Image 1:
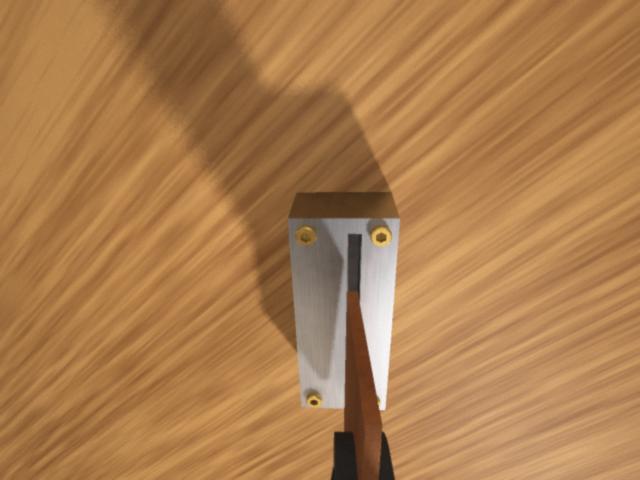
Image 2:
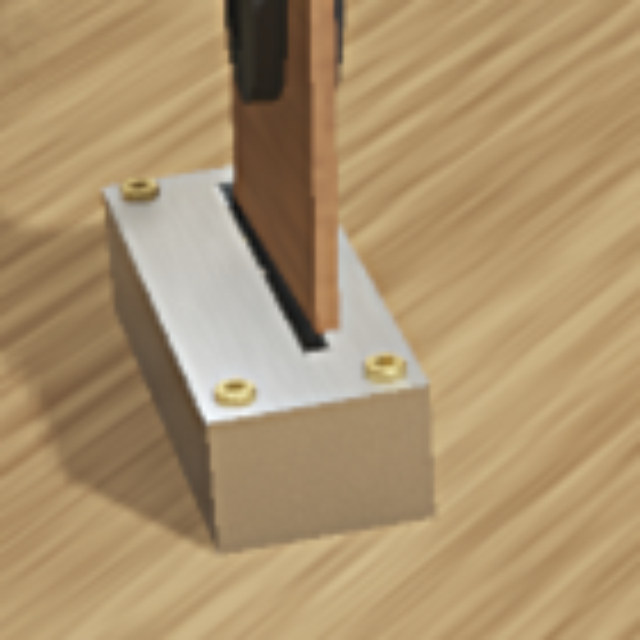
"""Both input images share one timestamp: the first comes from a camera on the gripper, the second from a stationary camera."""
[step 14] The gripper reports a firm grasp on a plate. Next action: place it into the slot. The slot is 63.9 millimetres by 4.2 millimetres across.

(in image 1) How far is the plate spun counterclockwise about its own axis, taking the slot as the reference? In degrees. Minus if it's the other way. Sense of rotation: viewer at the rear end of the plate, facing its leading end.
-1
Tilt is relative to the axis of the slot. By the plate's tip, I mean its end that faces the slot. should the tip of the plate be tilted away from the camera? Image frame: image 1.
no
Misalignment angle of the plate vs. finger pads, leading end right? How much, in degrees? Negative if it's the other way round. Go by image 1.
0
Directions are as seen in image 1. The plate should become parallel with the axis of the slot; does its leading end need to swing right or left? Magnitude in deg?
4° right
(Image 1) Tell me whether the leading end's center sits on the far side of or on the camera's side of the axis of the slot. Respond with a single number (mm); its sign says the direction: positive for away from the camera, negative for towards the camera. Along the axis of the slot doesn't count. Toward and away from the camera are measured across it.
17
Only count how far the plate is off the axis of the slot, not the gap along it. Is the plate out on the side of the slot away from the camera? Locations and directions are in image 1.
Yes
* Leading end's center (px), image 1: [349, 369]
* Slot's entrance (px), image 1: [353, 315]
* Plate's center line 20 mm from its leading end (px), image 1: [354, 416]
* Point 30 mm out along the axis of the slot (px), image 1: [355, 385]
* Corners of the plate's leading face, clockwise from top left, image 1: [346, 291], [357, 290], [352, 435], [343, 435]
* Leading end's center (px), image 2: [284, 260]
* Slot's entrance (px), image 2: [270, 262]
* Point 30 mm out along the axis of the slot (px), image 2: [258, 90]
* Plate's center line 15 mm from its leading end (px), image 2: [282, 168]
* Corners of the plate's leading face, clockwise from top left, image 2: [234, 195], [255, 193], [340, 331], [317, 333]
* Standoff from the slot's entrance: 9 mm
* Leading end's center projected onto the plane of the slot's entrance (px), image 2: [287, 309]
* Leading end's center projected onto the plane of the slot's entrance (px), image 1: [349, 352]
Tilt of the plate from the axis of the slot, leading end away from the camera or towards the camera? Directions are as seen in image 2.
Towards
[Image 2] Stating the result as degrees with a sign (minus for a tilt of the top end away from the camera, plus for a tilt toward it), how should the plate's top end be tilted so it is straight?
+6°
